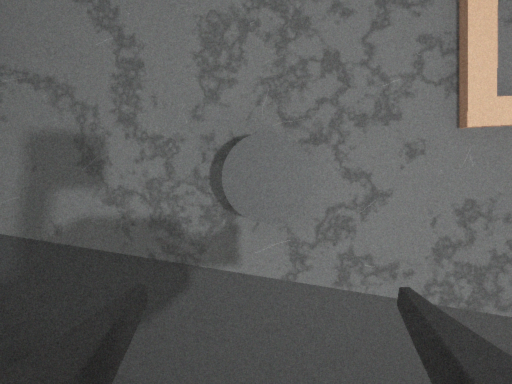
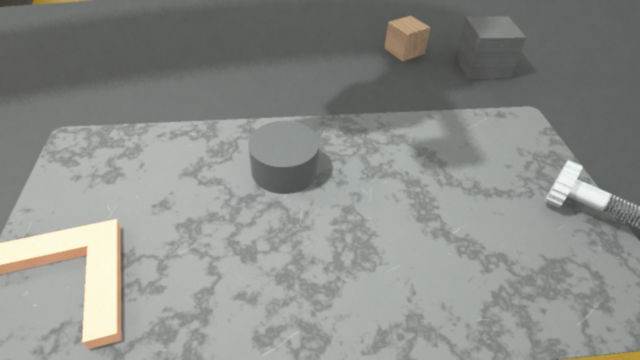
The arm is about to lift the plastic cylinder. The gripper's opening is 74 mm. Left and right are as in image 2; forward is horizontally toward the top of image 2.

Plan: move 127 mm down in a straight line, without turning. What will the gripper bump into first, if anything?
Nothing
